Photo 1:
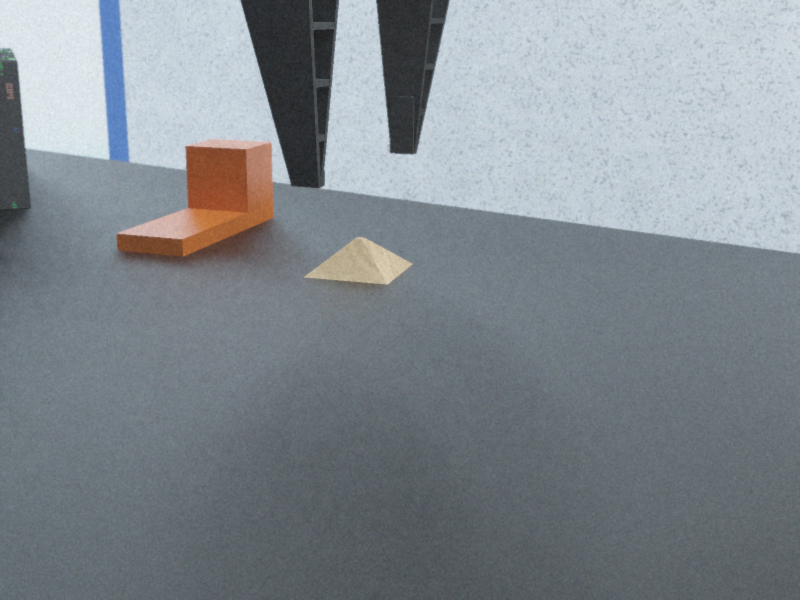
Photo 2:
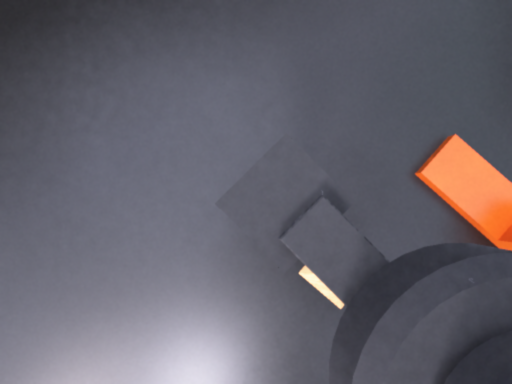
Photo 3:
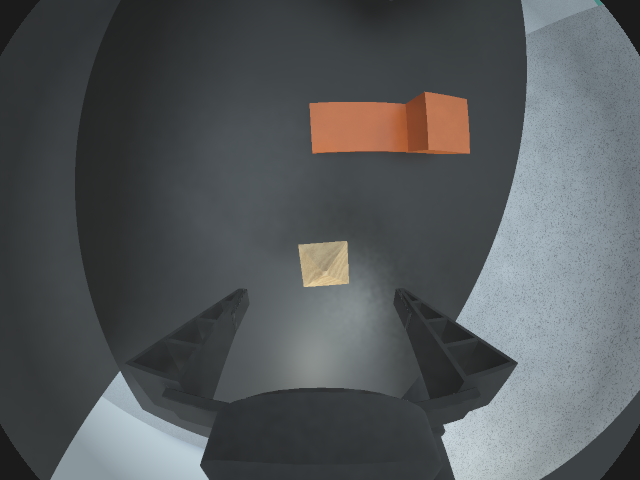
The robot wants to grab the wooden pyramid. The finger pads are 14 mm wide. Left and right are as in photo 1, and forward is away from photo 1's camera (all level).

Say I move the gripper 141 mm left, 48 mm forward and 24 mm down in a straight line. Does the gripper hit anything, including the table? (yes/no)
no
